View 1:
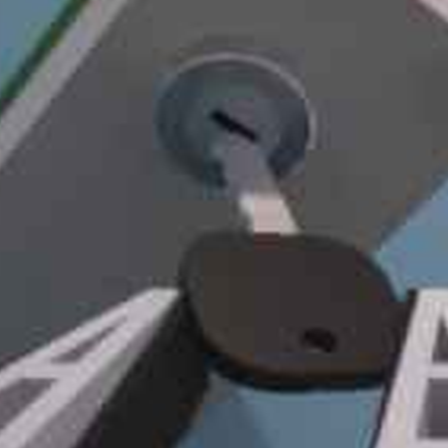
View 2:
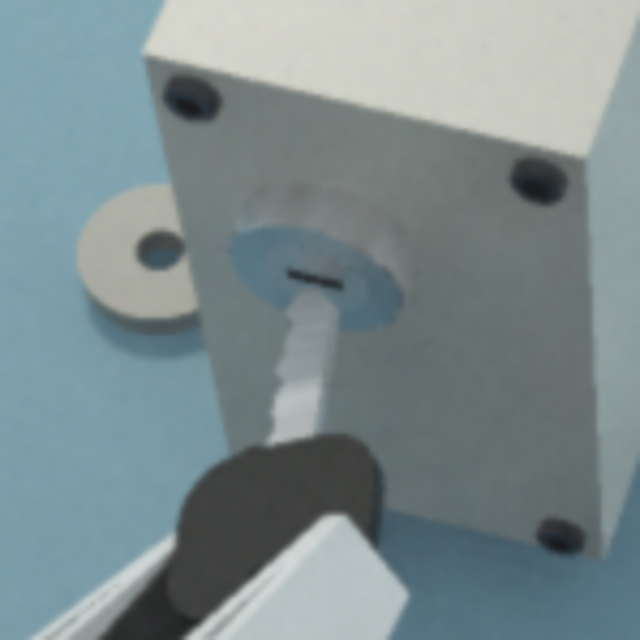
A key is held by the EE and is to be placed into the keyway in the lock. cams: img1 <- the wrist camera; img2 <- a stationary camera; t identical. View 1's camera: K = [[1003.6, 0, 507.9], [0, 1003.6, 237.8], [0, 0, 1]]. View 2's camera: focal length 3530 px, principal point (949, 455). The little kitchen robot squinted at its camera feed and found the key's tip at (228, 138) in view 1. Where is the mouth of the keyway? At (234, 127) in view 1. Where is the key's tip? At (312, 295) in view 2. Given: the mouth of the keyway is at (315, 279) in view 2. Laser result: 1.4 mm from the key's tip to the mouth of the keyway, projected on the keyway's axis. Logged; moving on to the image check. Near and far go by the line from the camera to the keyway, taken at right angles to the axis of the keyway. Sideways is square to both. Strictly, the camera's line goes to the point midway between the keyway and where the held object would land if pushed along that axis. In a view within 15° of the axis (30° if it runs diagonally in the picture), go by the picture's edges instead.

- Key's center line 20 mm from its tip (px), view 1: (263, 224)
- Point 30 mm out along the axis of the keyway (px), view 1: (218, 261)
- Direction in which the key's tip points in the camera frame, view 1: [-0.41, -0.59, 0.69]
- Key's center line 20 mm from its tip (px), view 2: (293, 424)
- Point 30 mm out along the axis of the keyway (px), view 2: (229, 489)
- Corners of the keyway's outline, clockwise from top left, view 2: (285, 267), (343, 281), (344, 291), (287, 277)
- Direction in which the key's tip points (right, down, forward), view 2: [0.00, -0.77, 0.63]
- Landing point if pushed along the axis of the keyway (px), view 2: (316, 285)
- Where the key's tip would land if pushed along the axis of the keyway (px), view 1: (228, 133)
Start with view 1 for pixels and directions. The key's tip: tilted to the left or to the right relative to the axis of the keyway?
Left
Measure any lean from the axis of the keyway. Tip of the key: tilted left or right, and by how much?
Left by 15.7°
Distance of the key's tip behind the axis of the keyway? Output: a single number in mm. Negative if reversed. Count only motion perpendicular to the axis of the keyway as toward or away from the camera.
1.1
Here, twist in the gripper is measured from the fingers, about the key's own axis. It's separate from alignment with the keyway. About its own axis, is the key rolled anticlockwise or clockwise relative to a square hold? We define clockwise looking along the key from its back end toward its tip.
Clockwise
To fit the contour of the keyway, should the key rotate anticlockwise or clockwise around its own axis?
Clockwise
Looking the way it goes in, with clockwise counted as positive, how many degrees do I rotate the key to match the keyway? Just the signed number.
+22.1
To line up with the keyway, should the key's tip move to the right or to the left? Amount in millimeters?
0.7 mm right
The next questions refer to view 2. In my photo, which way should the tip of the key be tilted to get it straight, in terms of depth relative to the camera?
Toward the camera
